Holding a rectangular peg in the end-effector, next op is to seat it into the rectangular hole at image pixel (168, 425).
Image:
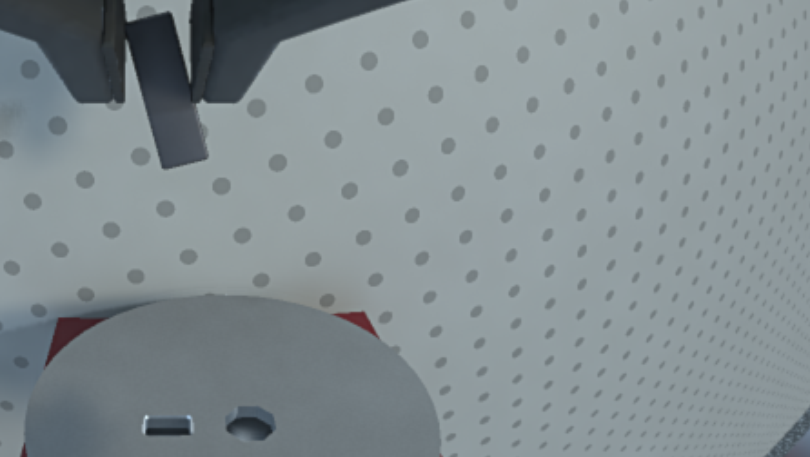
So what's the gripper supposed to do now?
Swing the rectangular peg's tail end 15° to the right and 3° toward the viewer, pivoting on its tip. Shift the rectangular peg 2.5 mm to the left and 16.7 mm toward the viewer. Then push it straight in.
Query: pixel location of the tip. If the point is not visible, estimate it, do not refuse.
[185, 162]
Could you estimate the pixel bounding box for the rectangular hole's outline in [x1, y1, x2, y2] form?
[144, 416, 191, 434]
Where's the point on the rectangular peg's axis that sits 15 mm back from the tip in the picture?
[165, 86]
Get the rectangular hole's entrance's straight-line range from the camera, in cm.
11.8 cm
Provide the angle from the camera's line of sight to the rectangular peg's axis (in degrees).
74
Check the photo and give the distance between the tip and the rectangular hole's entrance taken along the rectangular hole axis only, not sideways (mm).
52.9
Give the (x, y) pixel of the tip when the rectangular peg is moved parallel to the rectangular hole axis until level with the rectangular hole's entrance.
[180, 374]
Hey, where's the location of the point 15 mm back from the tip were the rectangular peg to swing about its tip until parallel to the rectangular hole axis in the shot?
[186, 84]
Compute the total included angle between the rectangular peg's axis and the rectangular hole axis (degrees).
15
